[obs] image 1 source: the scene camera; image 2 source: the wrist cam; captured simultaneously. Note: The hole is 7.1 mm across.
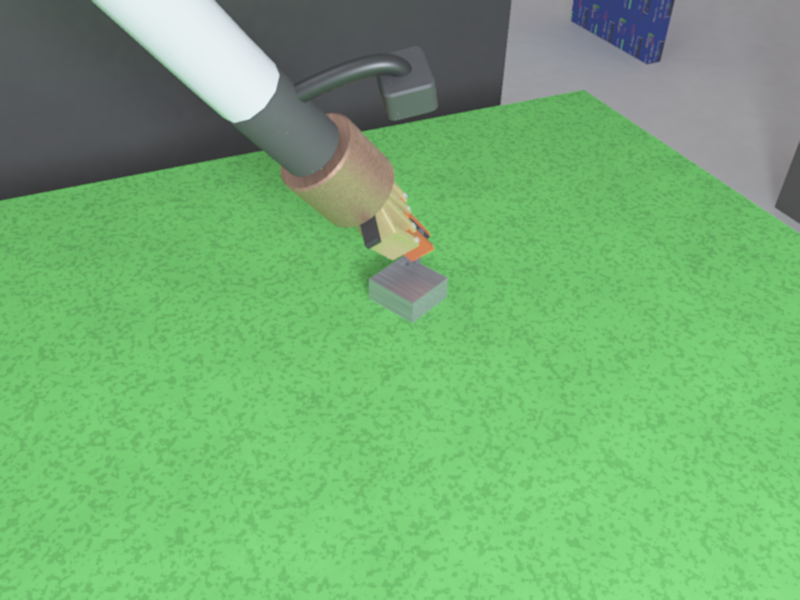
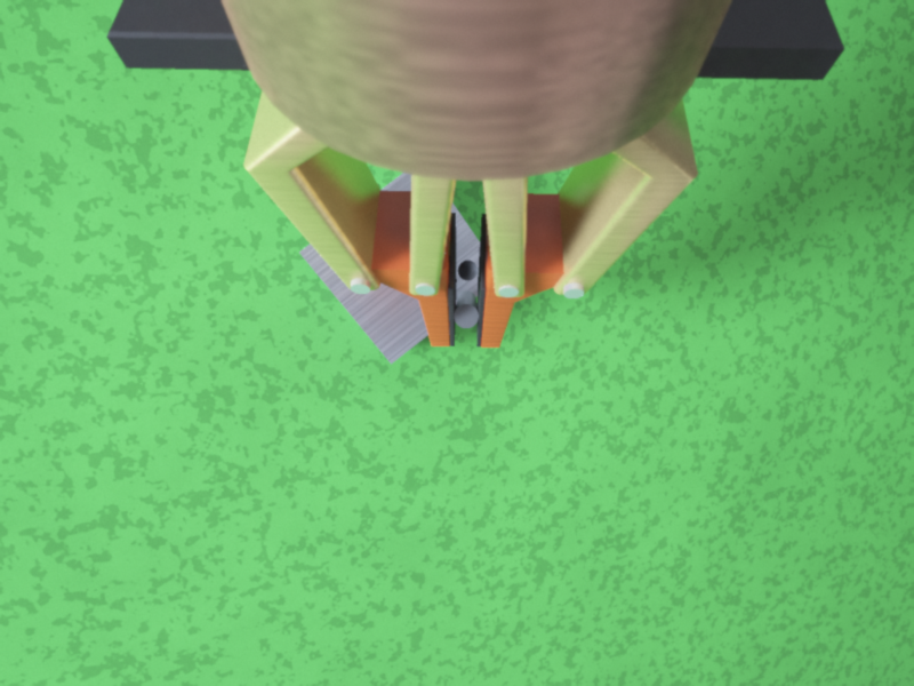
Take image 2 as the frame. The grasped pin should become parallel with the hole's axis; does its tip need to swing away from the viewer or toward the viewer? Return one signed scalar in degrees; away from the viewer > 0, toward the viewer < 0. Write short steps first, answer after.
Tip at [466, 300]
30 mm back along its center line: [466, 311]
If it were straight, that would be at [493, 313]
The difference has a component of 24.6 px toward the viewer
At about 3.28 px/mm, that's 24.6 / 3.28 = 7.5 mm
Its rear end leans asin(7.5 / 30) = 14° that way, so its tip points away from the viewer
Final answer: -14
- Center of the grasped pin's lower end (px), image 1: [416, 261]
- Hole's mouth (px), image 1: [405, 263]
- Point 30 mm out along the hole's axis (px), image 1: [406, 235]
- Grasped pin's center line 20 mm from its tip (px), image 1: [418, 246]
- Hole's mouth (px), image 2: [467, 270]
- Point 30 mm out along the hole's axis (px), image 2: [494, 277]
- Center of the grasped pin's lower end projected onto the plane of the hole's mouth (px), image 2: [465, 299]
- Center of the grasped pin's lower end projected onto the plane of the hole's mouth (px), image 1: [416, 263]

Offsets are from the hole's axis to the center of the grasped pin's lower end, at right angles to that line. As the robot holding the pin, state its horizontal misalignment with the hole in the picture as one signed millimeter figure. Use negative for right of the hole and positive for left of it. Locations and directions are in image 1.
-10.0 mm

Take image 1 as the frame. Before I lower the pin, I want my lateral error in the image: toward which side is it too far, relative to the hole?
The right.
